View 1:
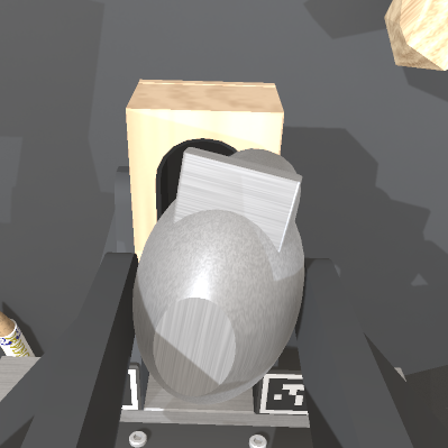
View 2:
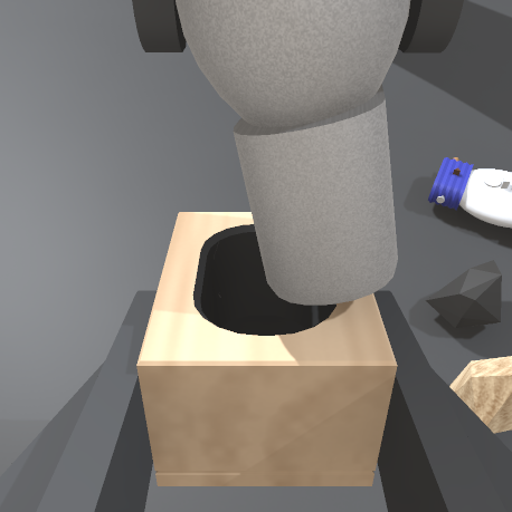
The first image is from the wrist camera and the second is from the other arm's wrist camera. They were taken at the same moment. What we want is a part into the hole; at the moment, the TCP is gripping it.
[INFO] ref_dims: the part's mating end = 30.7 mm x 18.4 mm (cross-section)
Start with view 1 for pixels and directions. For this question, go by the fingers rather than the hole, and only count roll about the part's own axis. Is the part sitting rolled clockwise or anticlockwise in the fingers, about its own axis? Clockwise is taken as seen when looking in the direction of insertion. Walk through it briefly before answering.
Across its leading end, its midline runs from (212, 206) to (289, 226)
Square in the fingers, that would run from (211, 212) to (290, 220)
So it's rolled about 9° clockwise
Final answer: Clockwise
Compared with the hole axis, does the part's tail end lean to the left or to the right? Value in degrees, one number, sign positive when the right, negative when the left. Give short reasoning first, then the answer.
Leading end at (250, 216)
50 mm back along its center line: (194, 346)
If it were straight, that would be at (267, 377)
The difference has a component of 72.0 px to the left
At about 7.09 px/mm, that's 72.0 / 7.09 = 10.2 mm
Its tail end leans asin(10.2 / 50) = 12° that way, so its leading end points to the right
Final answer: -12
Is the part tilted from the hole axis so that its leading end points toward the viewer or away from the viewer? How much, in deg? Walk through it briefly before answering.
Leading end at (250, 216)
50 mm back along its center line: (194, 346)
If it were straight, that would be at (267, 377)
The difference has a component of 25.4 px toward the viewer
At about 5.27 px/mm, that's 25.4 / 5.27 = 4.8 mm
Its tail end leans asin(4.8 / 50) = 6° that way, so its leading end points away from the viewer
Final answer: 6° away
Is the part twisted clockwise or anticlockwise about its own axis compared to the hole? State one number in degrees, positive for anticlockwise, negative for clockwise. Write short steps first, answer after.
Across its leading end, its midline runs from (212, 206) to (289, 226)
Matched to the hole, that would run from (211, 211) to (290, 221)
So it's rolled about 9° clockwise
Final answer: -9
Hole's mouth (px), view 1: (202, 211)
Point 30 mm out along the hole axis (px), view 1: (198, 287)
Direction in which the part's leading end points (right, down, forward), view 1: [0.23, -0.49, 0.84]
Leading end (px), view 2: (333, 255)
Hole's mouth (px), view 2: (264, 270)
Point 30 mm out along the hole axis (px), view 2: (267, 56)
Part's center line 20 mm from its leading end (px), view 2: (313, 120)
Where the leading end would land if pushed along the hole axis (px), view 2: (332, 269)
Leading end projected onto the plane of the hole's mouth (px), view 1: (250, 211)
